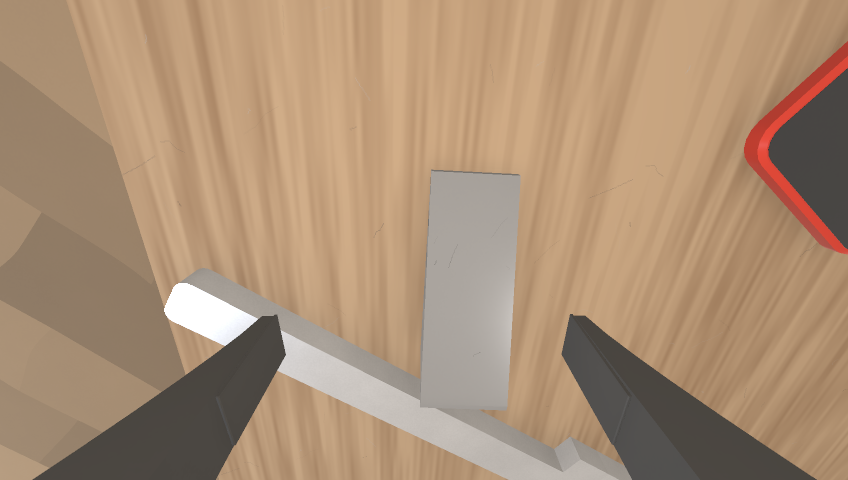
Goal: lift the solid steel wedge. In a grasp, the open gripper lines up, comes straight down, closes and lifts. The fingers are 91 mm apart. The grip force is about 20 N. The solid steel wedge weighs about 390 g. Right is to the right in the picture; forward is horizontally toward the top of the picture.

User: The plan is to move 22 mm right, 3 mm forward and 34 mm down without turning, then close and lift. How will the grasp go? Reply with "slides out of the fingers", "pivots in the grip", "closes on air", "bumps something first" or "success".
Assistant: success

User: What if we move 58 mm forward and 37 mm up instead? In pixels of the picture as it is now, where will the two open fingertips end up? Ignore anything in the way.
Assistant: (101, 179) and (745, 178)

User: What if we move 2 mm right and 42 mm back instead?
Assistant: (307, 425) and (551, 424)

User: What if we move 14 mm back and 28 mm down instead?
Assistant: (315, 316) and (531, 316)

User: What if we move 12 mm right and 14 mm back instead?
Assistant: (325, 369) and (594, 368)
